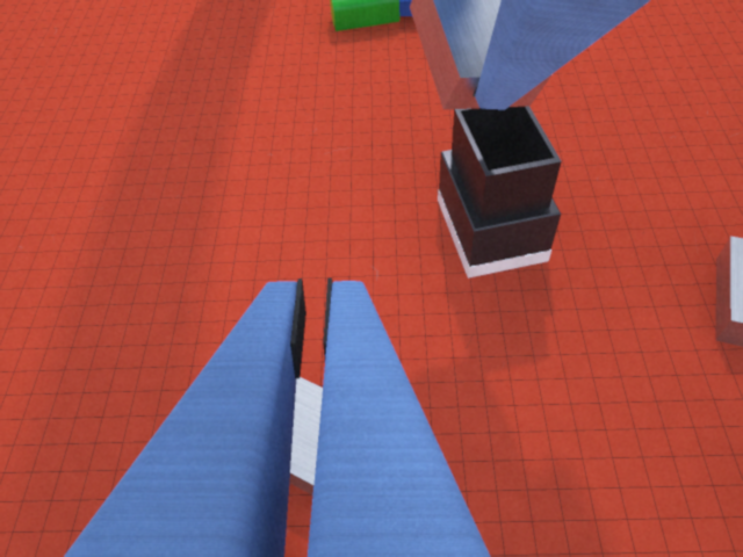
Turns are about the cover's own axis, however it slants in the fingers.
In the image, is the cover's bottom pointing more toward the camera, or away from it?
Away
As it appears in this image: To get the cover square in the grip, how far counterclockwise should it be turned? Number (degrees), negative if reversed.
-2
